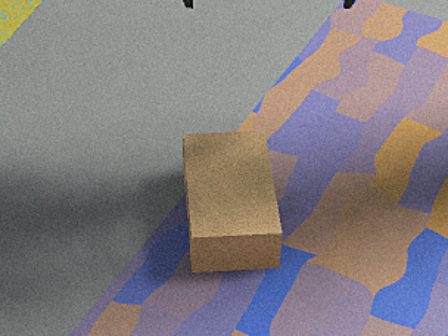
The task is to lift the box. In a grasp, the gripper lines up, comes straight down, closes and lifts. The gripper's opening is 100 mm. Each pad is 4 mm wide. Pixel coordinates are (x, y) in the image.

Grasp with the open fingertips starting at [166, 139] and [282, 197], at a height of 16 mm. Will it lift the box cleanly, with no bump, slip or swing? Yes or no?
No
